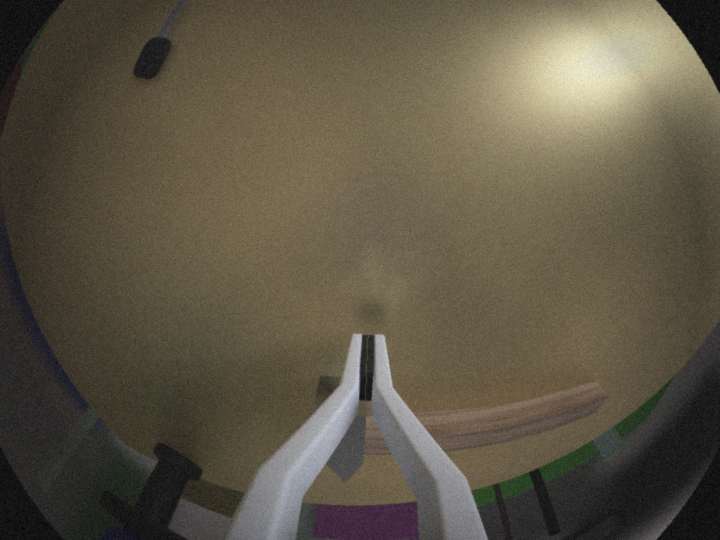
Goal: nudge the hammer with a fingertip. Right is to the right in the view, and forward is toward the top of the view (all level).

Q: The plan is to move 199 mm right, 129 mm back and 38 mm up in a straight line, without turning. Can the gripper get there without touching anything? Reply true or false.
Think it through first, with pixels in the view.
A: Path of the gripper's tip: (367, 349) to (583, 462)
Height above the table: 16 mm to 53 mm
Nothing is in the way.
Answer: true
